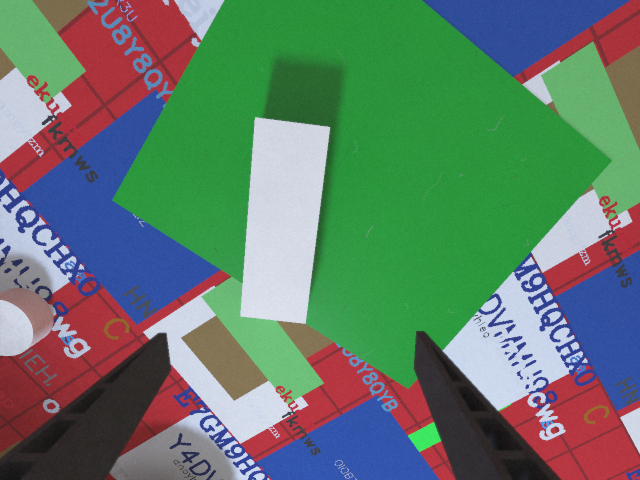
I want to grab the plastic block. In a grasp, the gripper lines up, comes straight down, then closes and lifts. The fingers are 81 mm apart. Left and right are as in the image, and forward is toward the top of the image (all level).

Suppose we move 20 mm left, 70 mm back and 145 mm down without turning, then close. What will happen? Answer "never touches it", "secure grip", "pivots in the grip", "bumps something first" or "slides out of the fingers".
never touches it

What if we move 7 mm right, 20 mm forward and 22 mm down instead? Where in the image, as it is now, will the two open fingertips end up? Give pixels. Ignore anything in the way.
(205, 270) and (422, 268)

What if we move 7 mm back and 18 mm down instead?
(190, 340) and (401, 339)

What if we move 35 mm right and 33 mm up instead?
(259, 429) and (595, 427)

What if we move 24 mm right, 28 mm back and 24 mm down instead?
(257, 378) and (453, 377)

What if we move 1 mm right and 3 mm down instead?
(174, 346) and (414, 344)

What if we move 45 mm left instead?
(33, 351) and (278, 349)

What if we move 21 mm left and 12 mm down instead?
(124, 333) and (349, 332)
